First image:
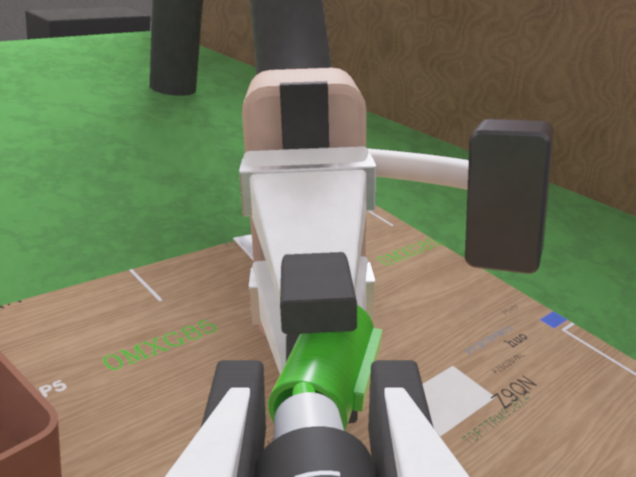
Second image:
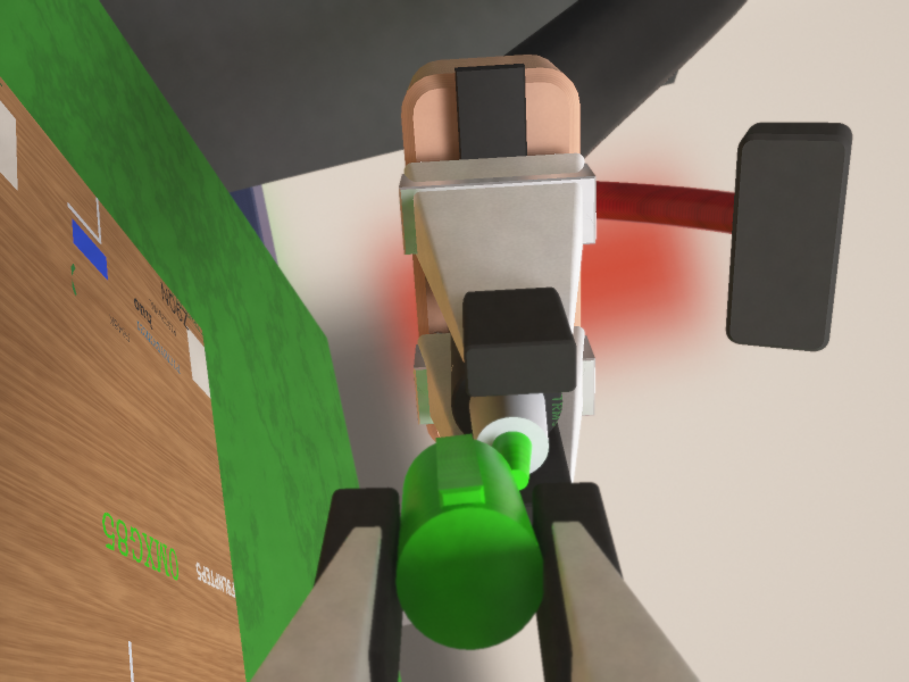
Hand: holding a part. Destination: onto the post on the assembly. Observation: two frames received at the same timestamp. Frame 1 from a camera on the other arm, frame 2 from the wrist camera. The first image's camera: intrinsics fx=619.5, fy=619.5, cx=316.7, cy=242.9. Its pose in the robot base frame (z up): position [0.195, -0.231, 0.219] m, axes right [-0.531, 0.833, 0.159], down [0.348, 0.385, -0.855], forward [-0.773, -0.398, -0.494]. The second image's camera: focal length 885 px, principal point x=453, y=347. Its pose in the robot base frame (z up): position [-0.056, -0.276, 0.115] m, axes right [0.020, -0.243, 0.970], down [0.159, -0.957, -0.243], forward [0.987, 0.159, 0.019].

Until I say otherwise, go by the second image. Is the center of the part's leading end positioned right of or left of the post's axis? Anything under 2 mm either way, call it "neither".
Left

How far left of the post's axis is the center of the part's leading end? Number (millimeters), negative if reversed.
10

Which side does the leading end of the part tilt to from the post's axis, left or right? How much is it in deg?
Left, 2.9°

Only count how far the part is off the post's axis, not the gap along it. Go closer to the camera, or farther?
Farther.

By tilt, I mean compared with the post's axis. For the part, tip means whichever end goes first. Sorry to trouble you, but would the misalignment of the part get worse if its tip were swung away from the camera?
Yes

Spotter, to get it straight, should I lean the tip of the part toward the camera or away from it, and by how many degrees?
Toward the camera, 19.8°
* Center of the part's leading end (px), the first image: x=306, y=414
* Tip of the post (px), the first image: x=303, y=390
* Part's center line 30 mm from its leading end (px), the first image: x=335, y=342
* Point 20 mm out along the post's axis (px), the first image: x=297, y=341
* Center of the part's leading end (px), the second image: x=459, y=492
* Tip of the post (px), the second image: x=515, y=480
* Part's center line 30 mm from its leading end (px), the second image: x=468, y=558
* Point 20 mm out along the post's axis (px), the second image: x=524, y=558
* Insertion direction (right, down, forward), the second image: [-0.01, -0.47, 0.88]
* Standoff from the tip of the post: 4 mm
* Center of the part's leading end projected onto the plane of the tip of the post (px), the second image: x=459, y=478
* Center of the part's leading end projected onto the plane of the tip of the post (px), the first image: x=308, y=425
